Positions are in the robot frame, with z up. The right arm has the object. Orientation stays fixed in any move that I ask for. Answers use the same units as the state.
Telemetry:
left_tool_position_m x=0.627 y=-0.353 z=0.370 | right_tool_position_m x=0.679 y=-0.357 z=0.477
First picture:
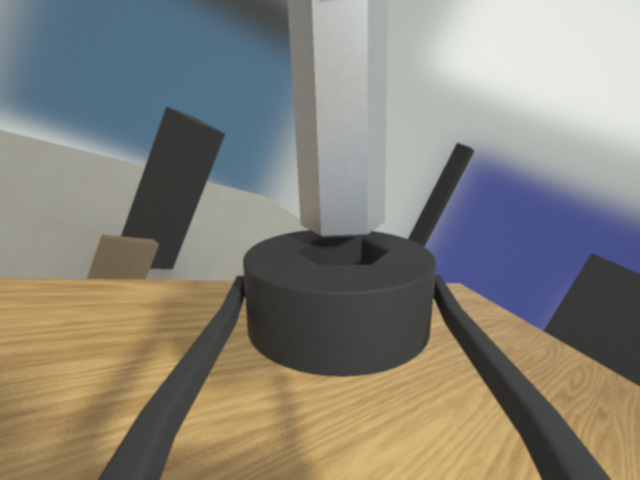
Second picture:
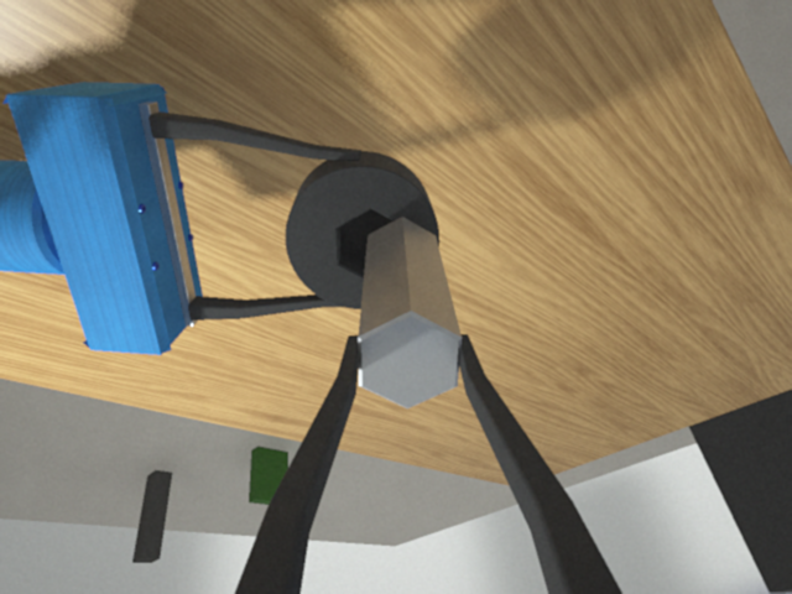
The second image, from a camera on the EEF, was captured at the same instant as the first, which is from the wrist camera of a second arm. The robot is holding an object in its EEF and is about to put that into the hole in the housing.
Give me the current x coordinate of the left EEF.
0.627
